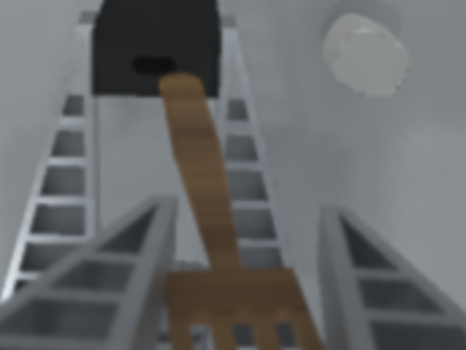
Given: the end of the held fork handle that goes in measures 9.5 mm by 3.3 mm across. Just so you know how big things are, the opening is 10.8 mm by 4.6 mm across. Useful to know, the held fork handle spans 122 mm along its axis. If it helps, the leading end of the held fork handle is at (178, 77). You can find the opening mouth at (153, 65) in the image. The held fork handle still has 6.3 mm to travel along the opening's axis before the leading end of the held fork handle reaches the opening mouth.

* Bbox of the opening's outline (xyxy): [131, 56, 175, 74]
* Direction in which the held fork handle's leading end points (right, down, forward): [-0.11, -0.27, 0.95]
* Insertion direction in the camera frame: [-0.02, -0.27, 0.96]
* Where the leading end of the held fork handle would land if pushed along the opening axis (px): (179, 69)
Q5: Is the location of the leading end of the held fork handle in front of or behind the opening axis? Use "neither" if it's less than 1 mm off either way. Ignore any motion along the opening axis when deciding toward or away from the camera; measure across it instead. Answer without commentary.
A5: neither
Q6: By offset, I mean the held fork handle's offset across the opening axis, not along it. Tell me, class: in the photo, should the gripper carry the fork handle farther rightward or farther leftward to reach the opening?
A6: It should carry it farther leftward.
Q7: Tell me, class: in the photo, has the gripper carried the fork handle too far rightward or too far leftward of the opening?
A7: It has carried it too far rightward.
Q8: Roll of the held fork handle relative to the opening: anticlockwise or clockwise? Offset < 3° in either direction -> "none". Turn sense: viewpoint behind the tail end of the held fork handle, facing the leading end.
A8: none
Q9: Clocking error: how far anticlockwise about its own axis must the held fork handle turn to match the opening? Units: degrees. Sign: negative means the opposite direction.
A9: 0
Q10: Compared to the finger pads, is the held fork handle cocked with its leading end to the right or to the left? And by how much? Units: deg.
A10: Left, 10°
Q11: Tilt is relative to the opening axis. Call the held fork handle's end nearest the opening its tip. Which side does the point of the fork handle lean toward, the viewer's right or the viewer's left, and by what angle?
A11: The viewer's left, 5°
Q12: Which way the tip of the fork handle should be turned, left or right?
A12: It should be turned to the right.
